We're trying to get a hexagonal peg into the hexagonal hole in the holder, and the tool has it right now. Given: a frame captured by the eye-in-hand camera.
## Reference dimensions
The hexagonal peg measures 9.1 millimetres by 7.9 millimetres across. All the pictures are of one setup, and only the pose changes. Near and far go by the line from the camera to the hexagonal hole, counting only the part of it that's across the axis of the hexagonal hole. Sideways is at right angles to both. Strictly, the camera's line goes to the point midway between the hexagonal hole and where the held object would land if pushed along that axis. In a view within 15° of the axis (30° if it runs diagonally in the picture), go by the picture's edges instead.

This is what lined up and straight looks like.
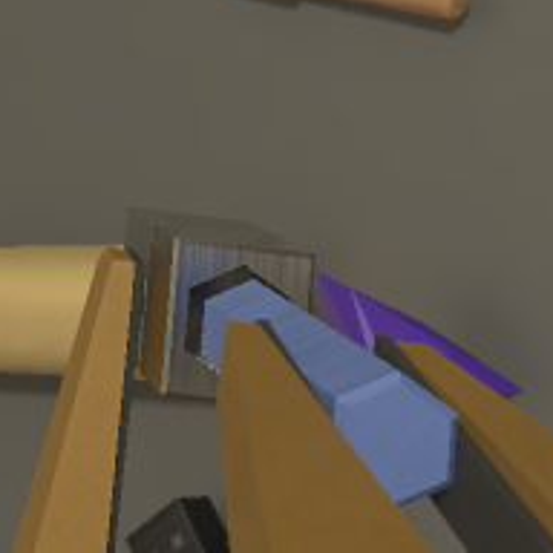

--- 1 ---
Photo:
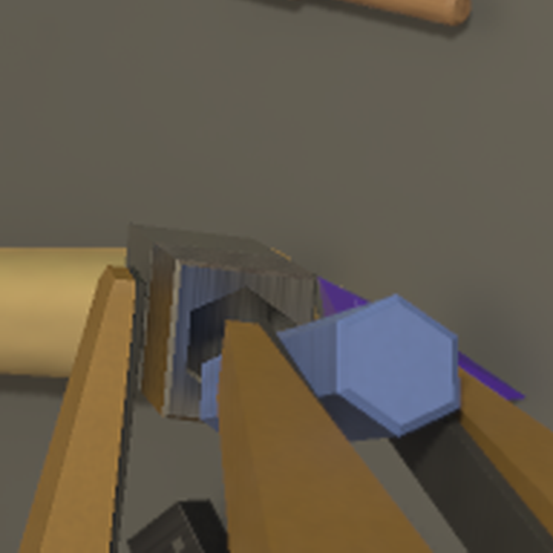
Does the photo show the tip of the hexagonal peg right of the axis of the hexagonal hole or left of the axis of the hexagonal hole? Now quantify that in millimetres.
0.4 mm left
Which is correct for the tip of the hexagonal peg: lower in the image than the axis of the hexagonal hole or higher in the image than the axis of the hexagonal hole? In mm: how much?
3.6 mm lower
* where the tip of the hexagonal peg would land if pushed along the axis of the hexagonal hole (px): [237, 389]

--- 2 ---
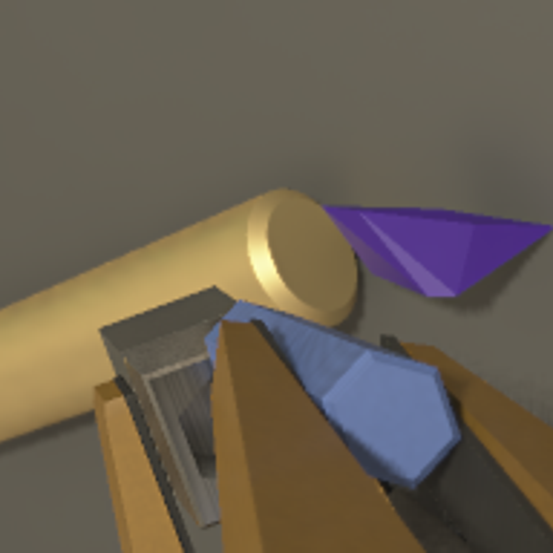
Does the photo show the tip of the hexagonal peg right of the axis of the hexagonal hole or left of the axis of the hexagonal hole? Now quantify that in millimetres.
1.4 mm right
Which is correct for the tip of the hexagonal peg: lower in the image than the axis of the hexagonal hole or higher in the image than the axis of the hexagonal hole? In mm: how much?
6.7 mm higher
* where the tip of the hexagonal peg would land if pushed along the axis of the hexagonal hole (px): [253, 350]

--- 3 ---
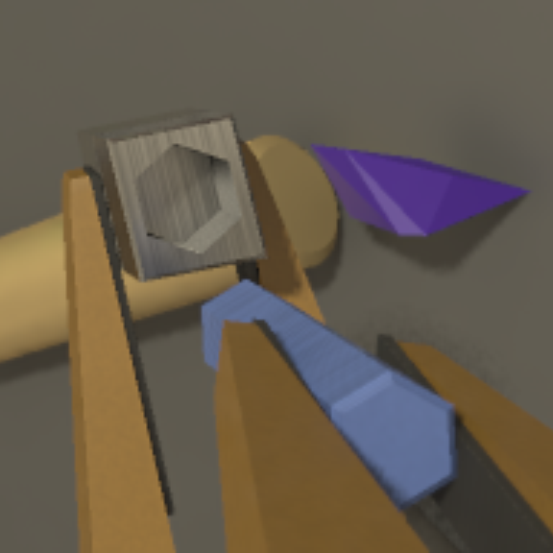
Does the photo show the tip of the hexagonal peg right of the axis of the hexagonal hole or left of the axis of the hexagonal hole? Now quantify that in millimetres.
1.8 mm right
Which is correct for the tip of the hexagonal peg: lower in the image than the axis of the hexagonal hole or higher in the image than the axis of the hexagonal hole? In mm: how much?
10.2 mm lower
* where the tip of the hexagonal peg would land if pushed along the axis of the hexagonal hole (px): [211, 308]

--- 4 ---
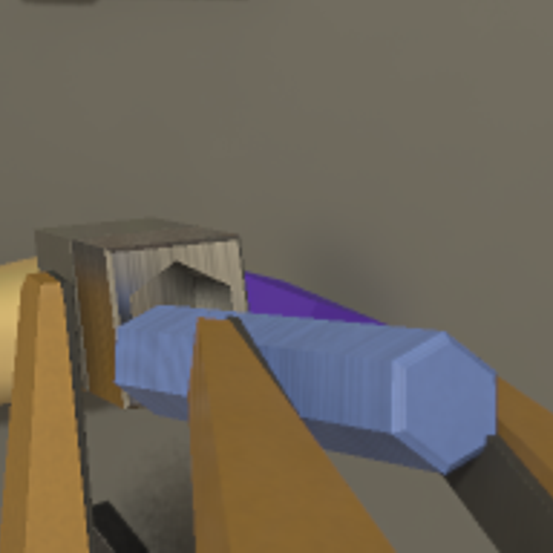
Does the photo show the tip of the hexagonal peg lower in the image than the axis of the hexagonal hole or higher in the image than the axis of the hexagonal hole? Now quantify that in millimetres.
3.9 mm lower
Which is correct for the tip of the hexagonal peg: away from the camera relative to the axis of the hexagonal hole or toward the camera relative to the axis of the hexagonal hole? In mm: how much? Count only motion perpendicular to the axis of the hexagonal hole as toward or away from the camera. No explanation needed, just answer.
2.4 mm toward
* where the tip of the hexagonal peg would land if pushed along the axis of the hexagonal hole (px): [145, 355]
